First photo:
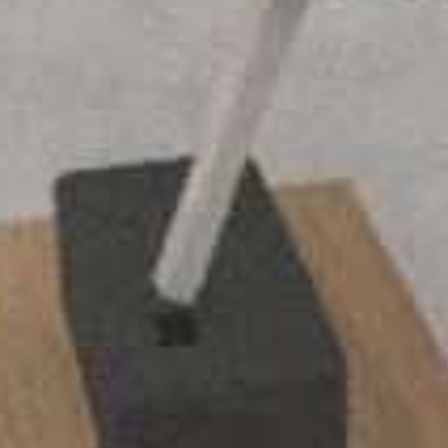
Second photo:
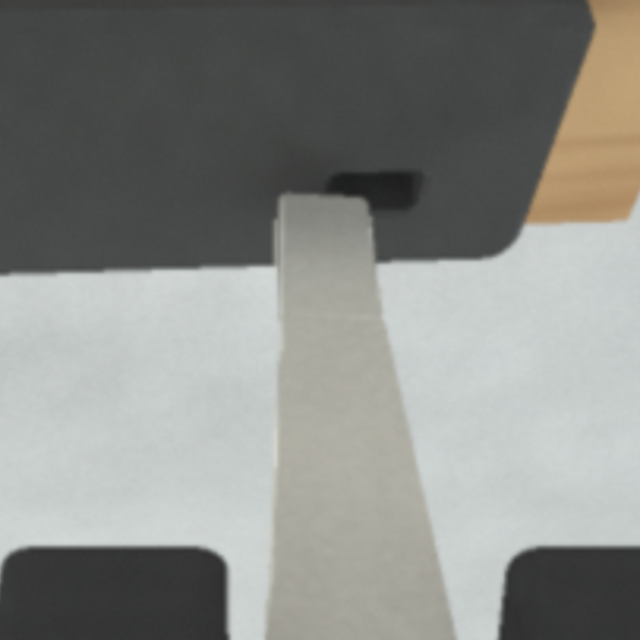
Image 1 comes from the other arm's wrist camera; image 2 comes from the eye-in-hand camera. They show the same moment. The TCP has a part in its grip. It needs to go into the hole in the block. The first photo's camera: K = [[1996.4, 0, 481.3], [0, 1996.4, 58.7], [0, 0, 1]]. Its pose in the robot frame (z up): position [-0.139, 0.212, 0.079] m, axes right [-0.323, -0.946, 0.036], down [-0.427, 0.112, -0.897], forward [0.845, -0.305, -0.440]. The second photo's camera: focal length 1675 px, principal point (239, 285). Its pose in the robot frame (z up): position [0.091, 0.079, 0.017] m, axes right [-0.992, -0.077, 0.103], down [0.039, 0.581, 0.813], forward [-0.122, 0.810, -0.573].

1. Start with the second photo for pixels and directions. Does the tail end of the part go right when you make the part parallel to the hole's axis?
yes

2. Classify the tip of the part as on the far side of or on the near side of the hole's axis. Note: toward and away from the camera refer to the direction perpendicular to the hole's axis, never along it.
near side

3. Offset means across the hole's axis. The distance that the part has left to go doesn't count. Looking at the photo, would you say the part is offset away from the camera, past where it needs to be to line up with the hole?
No

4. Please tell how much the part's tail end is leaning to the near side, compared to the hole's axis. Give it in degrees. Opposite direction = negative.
23

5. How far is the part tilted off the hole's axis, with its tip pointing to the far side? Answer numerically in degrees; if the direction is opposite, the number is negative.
23

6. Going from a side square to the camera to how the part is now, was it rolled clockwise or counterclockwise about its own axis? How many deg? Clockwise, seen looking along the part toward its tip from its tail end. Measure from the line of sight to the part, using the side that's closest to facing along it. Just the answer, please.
10° clockwise

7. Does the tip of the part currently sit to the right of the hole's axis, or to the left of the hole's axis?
left
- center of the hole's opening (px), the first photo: (177, 327)
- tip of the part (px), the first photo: (173, 291)
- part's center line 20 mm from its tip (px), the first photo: (225, 143)
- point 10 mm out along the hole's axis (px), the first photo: (175, 257)
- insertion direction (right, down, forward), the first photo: [-0.04, 0.90, 0.44]
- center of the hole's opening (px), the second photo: (375, 195)
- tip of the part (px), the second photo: (321, 218)
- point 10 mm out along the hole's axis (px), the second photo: (396, 304)
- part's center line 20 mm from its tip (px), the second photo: (334, 376)
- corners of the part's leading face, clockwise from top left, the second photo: (278, 191), (368, 197), (362, 245), (274, 240)
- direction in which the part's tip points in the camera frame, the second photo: [0.00, -0.53, 0.84]
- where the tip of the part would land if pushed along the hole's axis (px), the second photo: (317, 193)
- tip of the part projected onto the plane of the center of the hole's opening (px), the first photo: (174, 307)

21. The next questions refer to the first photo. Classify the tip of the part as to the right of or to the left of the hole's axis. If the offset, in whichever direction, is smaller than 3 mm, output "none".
none

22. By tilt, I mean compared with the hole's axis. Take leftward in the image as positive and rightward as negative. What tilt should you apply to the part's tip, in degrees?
-20°

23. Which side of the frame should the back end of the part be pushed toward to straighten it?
Left
